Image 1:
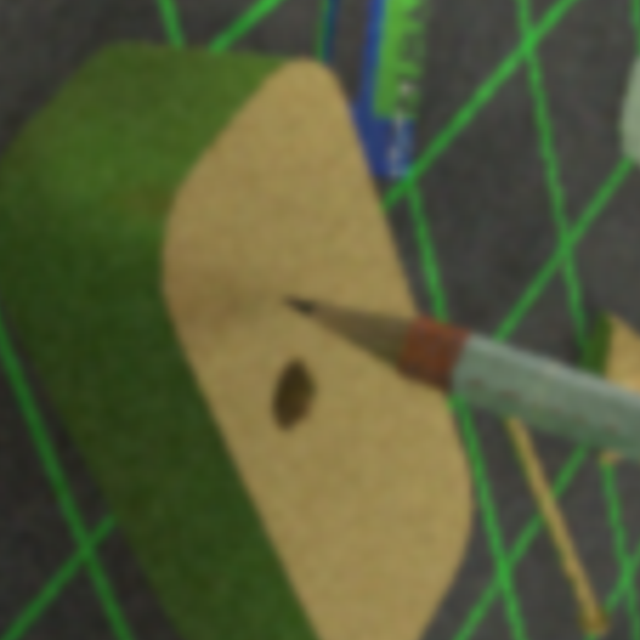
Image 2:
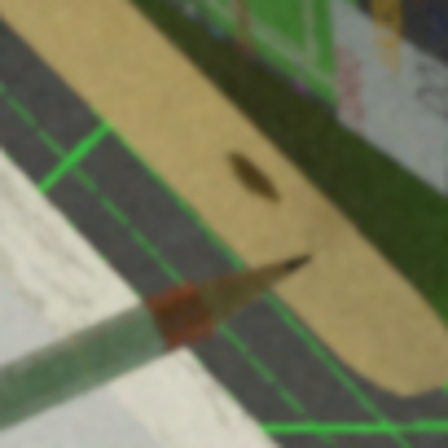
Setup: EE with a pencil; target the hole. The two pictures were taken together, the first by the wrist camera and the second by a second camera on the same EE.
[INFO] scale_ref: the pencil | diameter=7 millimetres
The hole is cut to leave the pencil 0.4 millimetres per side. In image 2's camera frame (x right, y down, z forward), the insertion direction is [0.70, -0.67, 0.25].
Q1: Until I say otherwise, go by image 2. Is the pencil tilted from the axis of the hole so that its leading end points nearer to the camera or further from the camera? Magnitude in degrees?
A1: 4 degrees nearer
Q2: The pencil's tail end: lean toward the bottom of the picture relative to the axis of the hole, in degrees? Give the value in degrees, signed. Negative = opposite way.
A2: -20
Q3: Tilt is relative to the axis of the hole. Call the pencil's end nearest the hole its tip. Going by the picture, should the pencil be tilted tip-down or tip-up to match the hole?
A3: tip-up
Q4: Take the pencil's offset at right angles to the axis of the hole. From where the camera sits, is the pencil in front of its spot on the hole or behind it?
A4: behind
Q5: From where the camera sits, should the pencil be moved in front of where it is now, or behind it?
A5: in front
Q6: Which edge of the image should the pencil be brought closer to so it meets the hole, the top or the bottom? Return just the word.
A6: top
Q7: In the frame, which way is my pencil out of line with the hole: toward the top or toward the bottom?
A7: bottom
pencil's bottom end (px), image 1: (282, 299)
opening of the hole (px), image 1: (295, 395)
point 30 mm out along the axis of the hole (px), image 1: (538, 444)
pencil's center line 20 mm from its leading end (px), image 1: (455, 362)
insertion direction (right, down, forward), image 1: [-0.92, -0.09, 0.38]
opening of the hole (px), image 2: (252, 179)
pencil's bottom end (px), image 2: (311, 256)
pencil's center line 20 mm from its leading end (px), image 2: (159, 326)
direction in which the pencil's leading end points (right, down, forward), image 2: [0.90, -0.40, 0.14]
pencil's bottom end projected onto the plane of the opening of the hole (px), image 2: (312, 255)
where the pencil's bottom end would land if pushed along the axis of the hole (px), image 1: (280, 298)
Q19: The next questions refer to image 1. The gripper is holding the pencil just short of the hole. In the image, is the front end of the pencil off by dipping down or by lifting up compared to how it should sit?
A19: up
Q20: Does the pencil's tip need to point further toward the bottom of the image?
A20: Yes
